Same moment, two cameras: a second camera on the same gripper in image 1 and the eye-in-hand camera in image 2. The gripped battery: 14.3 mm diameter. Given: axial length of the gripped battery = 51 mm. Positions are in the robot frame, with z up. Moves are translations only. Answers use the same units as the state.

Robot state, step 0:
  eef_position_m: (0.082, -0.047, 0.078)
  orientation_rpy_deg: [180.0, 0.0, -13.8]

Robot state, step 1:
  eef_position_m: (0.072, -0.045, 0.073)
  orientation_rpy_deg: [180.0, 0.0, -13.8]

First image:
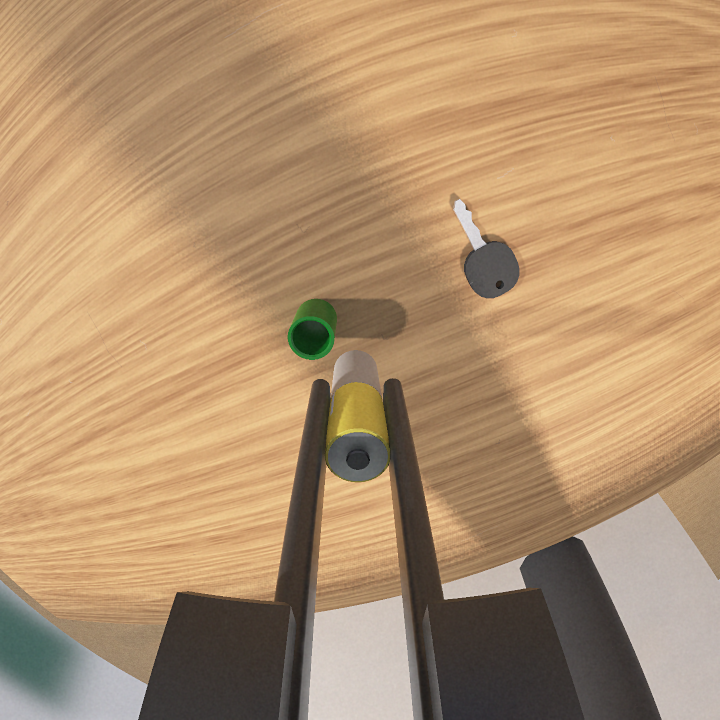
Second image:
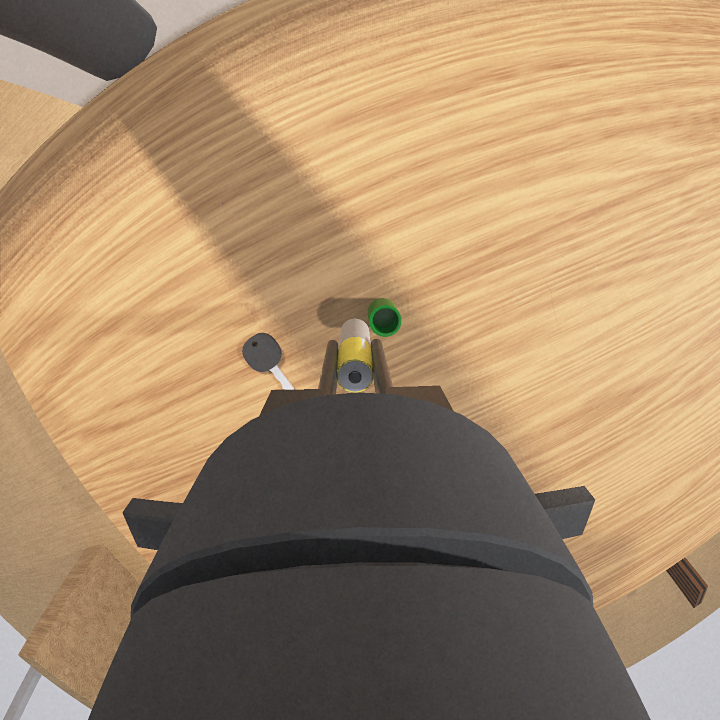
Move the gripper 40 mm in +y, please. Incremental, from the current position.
(0.000, 0.040, 0.000)
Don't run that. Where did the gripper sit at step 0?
(0.082, -0.047, 0.078)
